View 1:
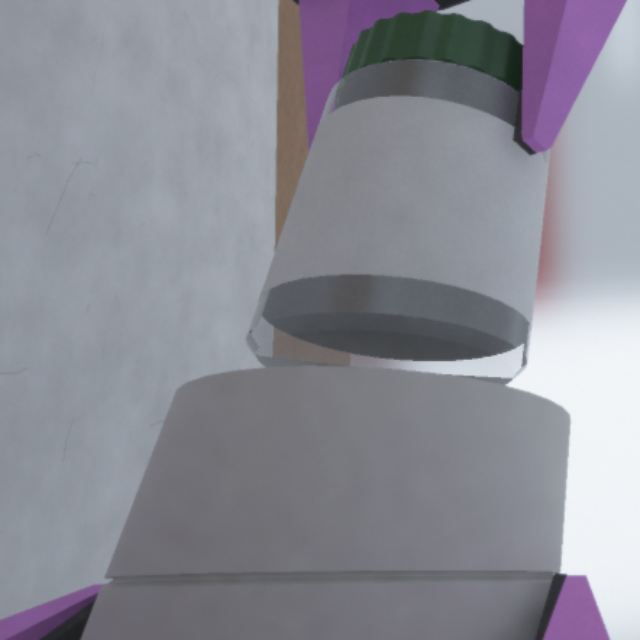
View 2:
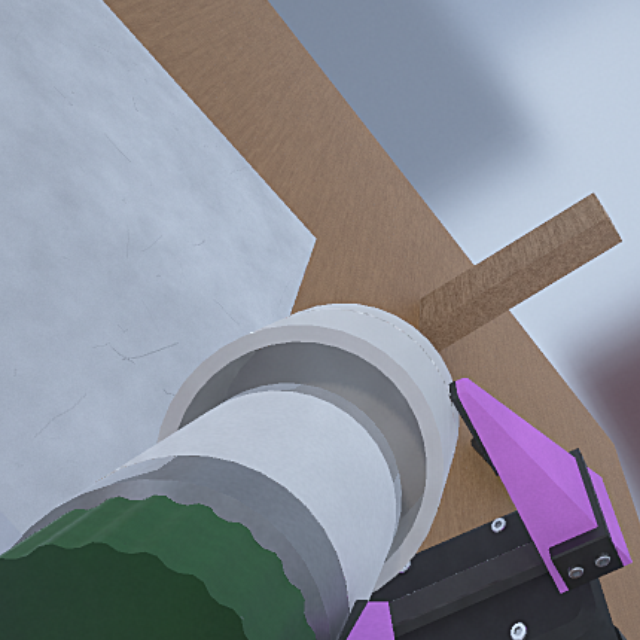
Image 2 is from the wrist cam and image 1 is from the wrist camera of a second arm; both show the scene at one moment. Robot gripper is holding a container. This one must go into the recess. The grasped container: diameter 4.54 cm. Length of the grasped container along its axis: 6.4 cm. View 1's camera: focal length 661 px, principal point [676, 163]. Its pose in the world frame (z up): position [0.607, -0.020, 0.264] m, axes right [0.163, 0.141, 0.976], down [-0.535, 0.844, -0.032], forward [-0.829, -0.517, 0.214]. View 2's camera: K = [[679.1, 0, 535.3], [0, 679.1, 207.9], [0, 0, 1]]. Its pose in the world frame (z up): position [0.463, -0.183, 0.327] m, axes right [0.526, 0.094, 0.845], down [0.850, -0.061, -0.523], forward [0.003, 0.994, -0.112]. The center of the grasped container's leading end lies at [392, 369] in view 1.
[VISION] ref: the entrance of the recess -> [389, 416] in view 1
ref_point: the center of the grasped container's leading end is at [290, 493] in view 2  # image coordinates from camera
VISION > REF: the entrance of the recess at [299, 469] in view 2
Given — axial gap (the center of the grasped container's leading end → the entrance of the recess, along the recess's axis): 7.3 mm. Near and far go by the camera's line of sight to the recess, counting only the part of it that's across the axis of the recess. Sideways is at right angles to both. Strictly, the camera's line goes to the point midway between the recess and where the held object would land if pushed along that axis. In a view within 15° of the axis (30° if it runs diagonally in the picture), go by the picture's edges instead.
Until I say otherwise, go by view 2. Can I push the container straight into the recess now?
Yes. It's lined up and straight, so slide it straight in.
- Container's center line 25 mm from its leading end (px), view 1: [420, 238]
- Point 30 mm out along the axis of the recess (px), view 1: [423, 254]
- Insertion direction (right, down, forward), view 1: [0.02, 0.84, -0.54]
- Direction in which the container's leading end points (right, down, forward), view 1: [0.02, 0.84, -0.54]
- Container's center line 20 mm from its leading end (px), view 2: [249, 541]
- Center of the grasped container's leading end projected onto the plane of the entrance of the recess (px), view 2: [302, 479]
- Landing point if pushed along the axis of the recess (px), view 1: [382, 413]
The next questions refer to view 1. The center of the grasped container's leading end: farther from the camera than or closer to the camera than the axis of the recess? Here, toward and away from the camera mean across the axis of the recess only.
Closer
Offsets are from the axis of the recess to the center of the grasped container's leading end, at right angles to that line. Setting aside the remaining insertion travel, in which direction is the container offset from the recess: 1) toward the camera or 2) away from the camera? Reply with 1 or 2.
1
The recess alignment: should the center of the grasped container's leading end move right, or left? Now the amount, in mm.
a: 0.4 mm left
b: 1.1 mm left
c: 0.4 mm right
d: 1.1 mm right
d
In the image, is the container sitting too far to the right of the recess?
No
